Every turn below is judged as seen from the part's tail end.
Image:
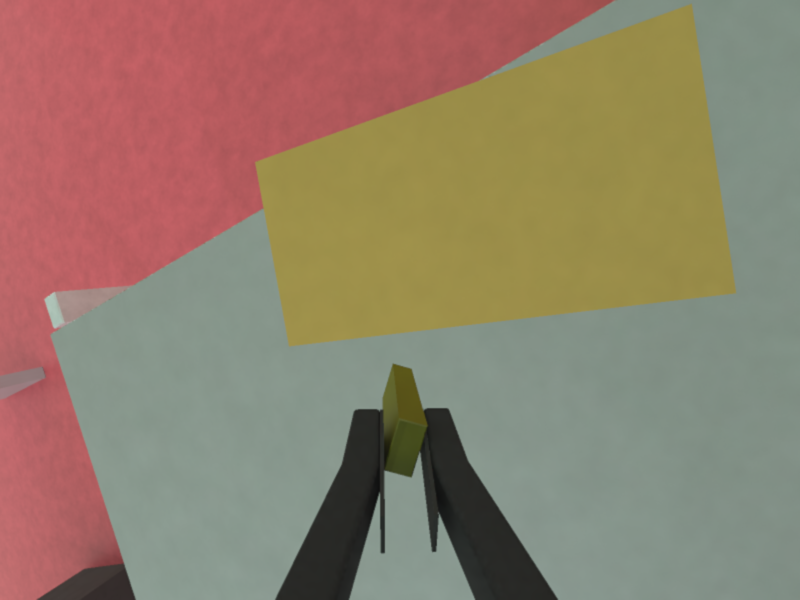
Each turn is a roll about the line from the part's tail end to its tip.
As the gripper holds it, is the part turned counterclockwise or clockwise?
Clockwise
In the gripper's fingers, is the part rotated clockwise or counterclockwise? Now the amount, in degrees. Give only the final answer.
Clockwise, 16.7°
